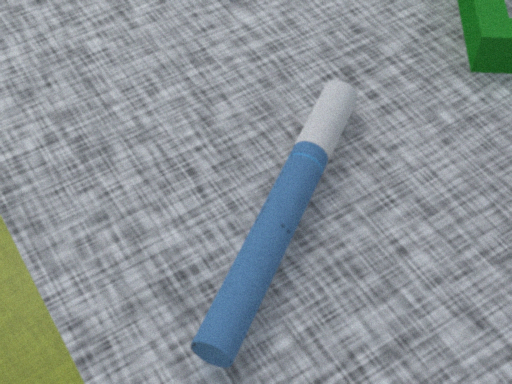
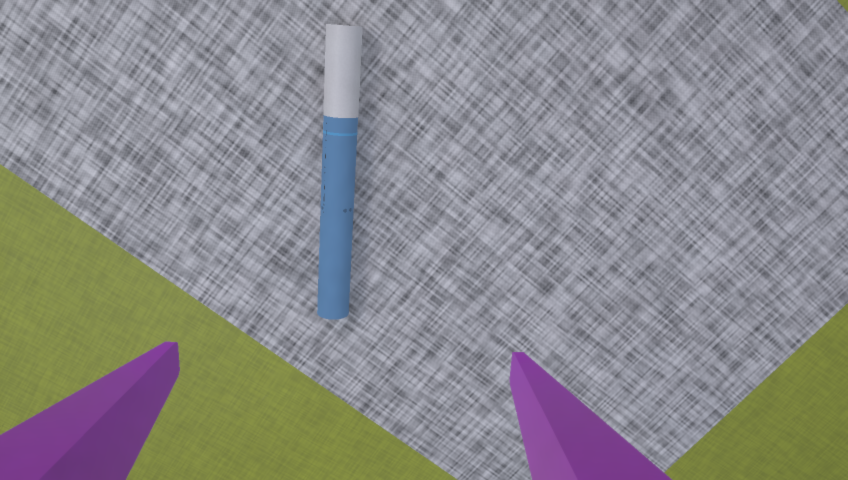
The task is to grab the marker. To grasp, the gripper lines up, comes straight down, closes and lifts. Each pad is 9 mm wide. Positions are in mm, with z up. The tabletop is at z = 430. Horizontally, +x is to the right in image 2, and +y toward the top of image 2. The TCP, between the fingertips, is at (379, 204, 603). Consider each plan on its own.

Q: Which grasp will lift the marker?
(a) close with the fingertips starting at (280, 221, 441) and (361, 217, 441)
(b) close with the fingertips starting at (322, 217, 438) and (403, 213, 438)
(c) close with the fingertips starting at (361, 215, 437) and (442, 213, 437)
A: (b)
